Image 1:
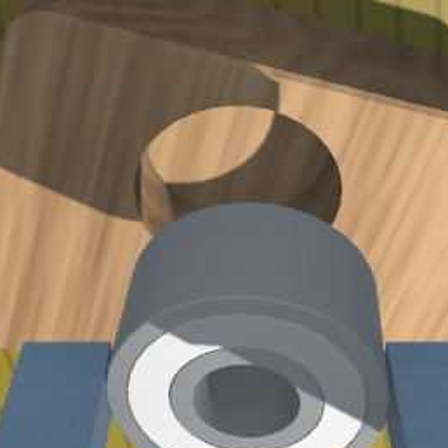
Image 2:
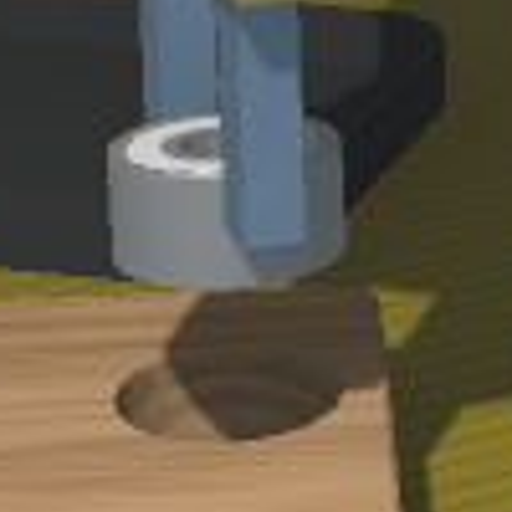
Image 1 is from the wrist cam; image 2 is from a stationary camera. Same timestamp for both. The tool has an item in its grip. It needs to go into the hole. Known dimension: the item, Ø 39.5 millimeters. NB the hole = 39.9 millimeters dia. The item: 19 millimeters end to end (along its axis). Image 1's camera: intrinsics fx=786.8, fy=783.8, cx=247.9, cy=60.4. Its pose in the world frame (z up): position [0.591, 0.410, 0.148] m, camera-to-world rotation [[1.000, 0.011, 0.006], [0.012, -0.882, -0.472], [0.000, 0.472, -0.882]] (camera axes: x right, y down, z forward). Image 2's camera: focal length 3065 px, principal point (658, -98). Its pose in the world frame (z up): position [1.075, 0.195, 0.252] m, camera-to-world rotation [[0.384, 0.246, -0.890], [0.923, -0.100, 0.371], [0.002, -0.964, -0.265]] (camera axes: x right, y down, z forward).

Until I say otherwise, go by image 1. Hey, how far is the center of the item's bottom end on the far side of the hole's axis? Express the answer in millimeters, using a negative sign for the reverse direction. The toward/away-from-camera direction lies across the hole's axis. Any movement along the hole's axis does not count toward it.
0
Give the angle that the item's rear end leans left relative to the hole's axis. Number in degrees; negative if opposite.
3
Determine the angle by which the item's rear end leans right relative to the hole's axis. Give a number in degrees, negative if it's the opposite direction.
-3
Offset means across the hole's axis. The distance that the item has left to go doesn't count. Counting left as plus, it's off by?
-3 mm
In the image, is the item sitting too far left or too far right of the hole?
Right
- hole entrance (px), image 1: (237, 194)
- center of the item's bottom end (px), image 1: (253, 300)
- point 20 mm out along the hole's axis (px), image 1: (236, 267)
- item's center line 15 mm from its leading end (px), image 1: (247, 377)
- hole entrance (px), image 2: (229, 393)
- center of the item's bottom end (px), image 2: (229, 250)
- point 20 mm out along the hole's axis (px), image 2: (225, 287)
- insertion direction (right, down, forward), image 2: [0.00, 0.96, 0.27]
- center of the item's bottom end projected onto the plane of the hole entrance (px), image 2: (235, 399)
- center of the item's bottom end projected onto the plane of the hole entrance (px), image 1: (252, 192)
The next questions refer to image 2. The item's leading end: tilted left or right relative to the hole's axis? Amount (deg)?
right, 1°
